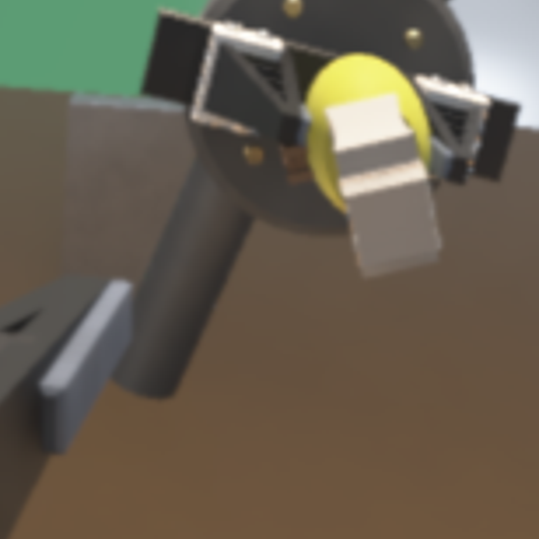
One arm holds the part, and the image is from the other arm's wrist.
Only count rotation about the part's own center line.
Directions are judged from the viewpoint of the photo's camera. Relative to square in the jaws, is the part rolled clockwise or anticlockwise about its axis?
Anticlockwise
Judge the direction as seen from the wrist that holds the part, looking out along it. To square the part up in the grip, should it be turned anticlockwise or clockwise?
Anticlockwise
